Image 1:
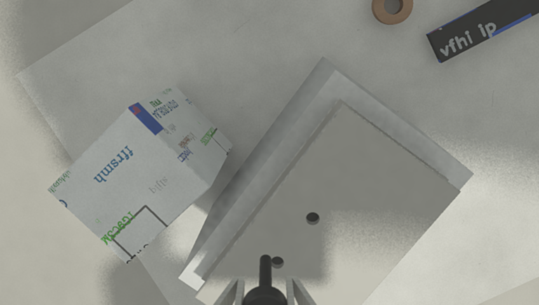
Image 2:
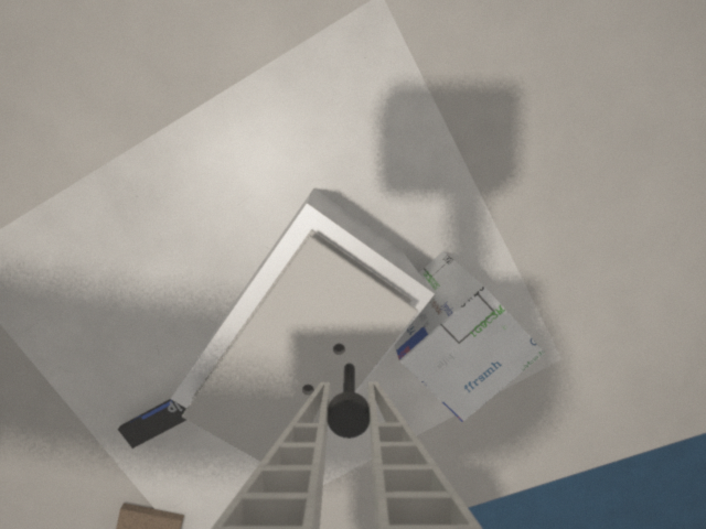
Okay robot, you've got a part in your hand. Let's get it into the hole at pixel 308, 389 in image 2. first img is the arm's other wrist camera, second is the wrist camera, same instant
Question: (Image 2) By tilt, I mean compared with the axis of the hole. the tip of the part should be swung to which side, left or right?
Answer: left

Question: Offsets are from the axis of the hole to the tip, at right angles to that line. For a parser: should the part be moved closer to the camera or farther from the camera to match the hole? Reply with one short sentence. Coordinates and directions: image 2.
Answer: It should be moved farther from the camera.

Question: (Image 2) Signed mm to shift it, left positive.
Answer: 16.1 mm

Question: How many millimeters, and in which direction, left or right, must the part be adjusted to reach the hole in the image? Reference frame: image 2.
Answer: 16.1 mm, left
